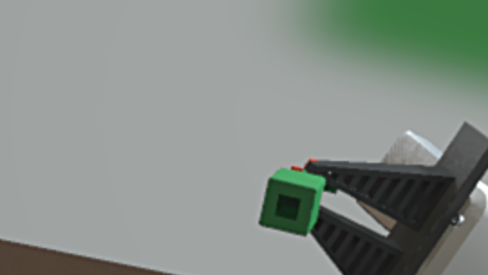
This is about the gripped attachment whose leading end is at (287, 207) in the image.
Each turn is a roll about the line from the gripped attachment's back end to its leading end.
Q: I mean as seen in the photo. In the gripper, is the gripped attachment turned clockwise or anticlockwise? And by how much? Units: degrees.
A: anticlockwise, 21°

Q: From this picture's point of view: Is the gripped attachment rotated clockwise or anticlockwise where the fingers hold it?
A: anticlockwise

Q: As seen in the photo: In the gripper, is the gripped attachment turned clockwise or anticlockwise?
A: anticlockwise

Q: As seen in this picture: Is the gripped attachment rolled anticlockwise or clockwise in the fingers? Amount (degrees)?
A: anticlockwise, 21°
